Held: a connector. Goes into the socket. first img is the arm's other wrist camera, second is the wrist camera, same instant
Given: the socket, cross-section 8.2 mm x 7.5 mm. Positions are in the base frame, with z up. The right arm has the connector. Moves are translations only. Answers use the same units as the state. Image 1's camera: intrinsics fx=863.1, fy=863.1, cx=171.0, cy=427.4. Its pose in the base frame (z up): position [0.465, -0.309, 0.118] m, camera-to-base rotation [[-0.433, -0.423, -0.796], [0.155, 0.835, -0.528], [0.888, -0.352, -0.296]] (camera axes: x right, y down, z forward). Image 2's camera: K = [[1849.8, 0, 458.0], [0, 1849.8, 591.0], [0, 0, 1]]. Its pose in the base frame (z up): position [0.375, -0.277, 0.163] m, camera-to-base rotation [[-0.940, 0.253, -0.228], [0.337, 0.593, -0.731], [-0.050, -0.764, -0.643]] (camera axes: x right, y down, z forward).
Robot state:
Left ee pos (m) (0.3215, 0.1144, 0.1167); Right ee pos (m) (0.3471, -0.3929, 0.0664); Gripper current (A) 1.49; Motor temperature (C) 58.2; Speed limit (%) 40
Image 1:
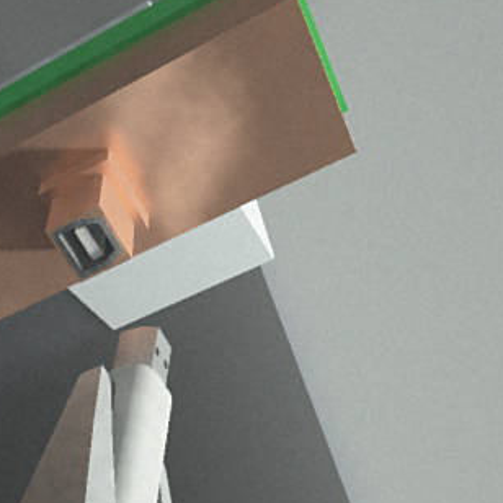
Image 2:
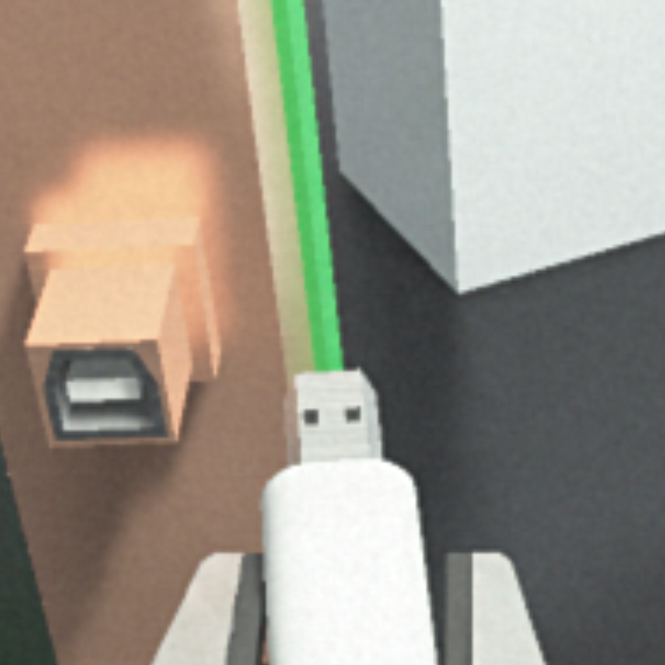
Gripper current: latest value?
1.49 A
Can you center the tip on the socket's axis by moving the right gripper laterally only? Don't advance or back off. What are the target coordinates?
(0.3667, -0.3999, 0.0656)
